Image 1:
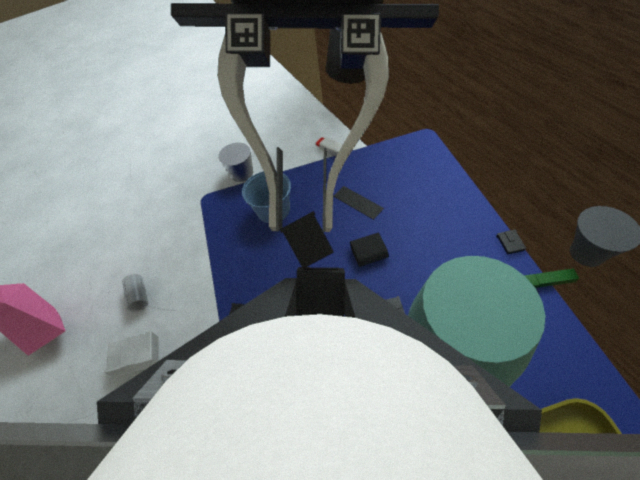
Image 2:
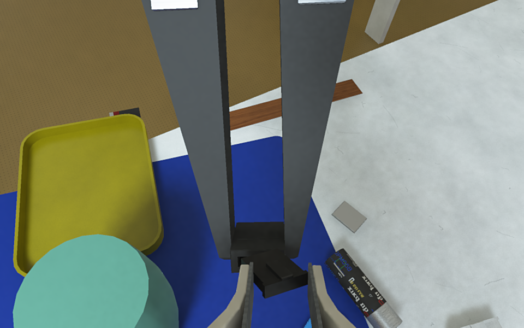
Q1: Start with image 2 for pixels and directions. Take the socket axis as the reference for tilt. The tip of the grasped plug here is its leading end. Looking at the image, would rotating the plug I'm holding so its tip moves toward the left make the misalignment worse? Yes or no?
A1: Yes

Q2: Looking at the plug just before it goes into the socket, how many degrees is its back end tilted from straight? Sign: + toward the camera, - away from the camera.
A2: +3°

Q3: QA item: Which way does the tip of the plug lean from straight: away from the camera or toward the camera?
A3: The tip leans 3° away from the camera.

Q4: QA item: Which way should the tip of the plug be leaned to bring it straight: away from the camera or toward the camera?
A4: The tip should be leaned 3° toward the camera.

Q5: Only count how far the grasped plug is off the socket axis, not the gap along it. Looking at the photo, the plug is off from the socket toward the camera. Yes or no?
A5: Yes

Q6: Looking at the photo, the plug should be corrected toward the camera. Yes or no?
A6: No

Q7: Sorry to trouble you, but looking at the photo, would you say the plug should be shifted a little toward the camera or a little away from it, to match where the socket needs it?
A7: away
